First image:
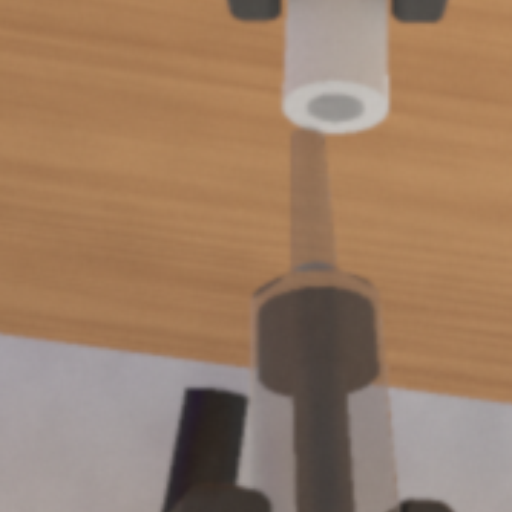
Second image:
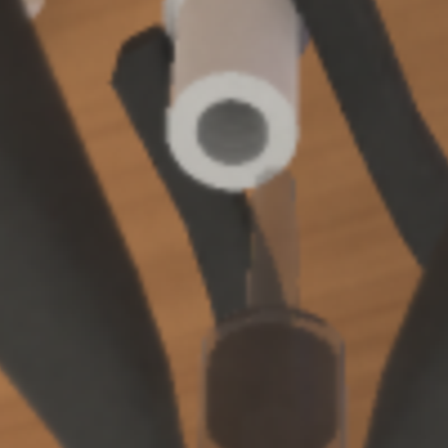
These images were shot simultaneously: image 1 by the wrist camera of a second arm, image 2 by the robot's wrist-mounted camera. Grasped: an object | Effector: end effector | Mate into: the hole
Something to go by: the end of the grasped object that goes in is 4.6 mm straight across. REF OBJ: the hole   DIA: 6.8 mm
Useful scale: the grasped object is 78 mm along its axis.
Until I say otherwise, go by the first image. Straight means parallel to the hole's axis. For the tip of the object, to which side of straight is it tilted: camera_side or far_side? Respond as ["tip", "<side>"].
["tip", "far_side"]
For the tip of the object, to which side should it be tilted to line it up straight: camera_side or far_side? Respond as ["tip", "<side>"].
["tip", "camera_side"]
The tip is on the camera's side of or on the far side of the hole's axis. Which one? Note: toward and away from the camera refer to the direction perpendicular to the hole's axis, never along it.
Camera's side
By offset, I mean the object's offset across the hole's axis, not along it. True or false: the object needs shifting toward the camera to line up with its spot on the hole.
False
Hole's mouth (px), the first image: (335, 108)
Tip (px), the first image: (307, 136)
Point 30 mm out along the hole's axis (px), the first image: (331, 377)
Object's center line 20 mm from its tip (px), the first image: (315, 306)
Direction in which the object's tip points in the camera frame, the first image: [-0.06, -0.78, 0.62]
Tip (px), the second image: (275, 183)
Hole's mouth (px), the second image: (232, 133)
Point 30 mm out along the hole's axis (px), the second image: (220, 354)
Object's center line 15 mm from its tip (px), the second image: (273, 313)
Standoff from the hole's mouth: 5.2 mm
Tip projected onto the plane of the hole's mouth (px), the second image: (276, 148)
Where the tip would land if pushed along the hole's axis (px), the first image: (309, 94)
